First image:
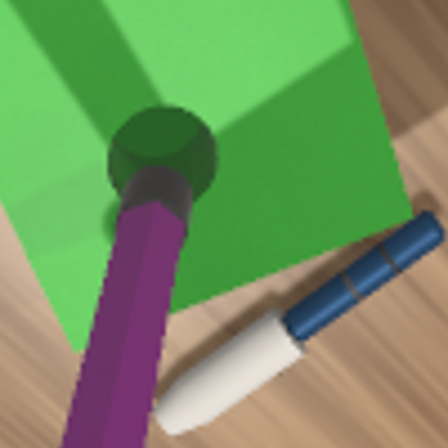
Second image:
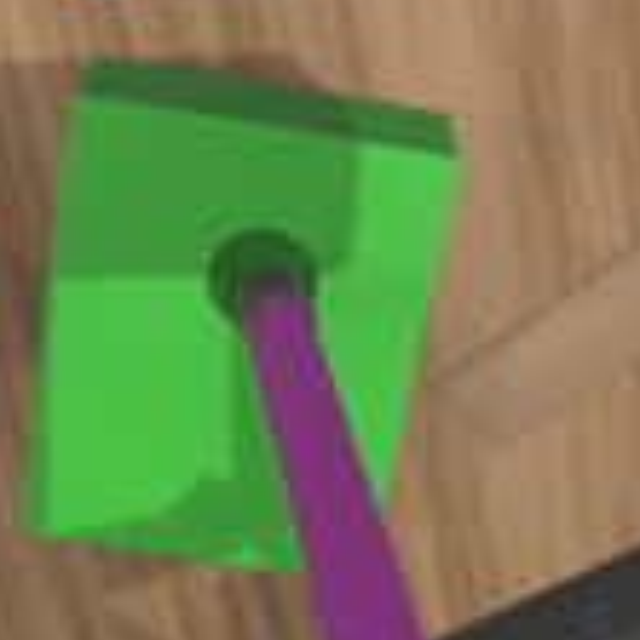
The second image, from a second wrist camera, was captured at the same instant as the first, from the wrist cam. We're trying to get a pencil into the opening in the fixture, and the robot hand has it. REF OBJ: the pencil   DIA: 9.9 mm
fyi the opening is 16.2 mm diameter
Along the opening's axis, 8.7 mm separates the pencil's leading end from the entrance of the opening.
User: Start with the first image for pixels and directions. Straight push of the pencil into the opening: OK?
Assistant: Not yet. Tilt the pencil's rear end 8 degrees to the right and 2 degrees nearer to the camera, pivoting on its leading end. Then push it straight in.
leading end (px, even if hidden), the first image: (158, 196)
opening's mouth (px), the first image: (162, 161)
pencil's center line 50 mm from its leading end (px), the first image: (116, 387)
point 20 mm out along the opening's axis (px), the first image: (169, 215)
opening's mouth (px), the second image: (262, 281)
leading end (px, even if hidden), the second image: (271, 296)
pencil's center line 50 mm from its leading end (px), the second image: (321, 461)
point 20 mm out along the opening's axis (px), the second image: (255, 332)
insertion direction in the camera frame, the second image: [-0.03, -0.44, 0.90]
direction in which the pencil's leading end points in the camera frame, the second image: [-0.18, -0.46, 0.87]
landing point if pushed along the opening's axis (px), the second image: (274, 275)
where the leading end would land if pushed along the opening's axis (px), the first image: (155, 173)
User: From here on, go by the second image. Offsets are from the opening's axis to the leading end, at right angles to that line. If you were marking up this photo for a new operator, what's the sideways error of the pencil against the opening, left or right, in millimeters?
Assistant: Right, 1.6 mm
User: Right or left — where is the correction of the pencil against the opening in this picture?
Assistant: Left
